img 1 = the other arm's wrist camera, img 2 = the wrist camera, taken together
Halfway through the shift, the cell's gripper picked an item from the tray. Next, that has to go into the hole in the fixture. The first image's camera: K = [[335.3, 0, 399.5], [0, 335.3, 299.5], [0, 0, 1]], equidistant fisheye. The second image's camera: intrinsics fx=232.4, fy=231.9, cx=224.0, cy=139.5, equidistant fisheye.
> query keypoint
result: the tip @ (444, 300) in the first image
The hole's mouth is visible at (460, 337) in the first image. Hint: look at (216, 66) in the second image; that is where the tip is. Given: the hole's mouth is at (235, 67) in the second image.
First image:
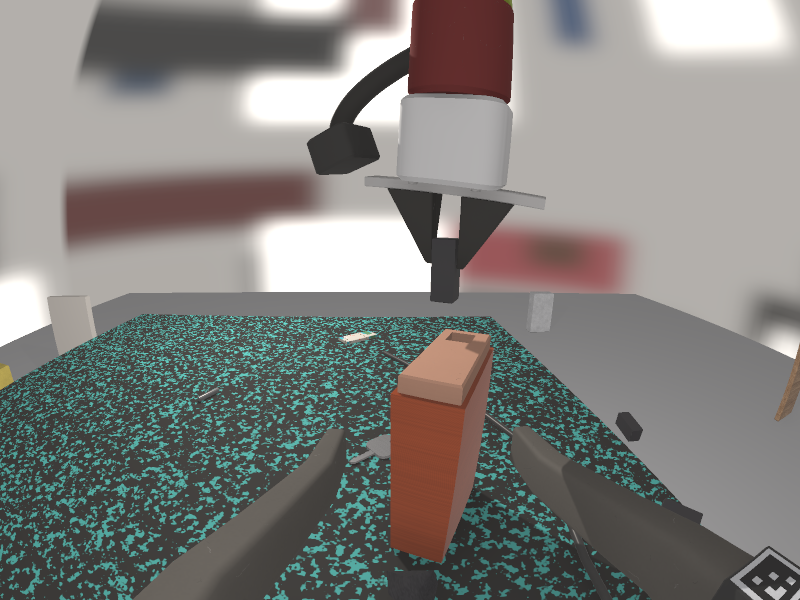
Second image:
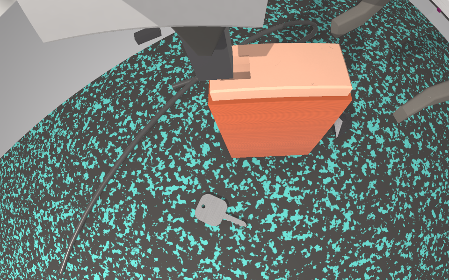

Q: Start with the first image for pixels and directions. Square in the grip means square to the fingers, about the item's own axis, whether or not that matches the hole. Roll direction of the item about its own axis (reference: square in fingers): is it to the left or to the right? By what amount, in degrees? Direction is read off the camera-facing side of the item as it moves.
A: 0°
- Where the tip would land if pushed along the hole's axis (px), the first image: (443, 331)
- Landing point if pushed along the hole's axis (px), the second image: (223, 89)
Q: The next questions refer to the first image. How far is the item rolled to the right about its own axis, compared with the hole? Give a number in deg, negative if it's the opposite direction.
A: 0
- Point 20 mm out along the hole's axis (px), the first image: (463, 304)
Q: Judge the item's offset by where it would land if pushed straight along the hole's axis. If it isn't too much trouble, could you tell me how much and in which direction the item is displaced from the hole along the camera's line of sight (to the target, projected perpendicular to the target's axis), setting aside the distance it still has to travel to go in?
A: 9.4 mm away from the camera
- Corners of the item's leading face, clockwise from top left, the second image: (202, 56), (231, 53), (232, 78), (200, 80)
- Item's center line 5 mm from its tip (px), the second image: (214, 59)
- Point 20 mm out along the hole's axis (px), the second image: (231, 42)
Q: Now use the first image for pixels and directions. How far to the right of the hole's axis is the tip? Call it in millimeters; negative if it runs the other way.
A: -11.2
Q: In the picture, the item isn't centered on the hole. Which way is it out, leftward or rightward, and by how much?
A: Leftward, 11.2 mm
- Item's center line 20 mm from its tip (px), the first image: (446, 267)
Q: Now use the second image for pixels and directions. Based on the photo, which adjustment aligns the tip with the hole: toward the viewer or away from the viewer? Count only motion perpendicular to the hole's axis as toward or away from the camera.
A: Away
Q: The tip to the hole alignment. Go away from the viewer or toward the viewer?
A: Away
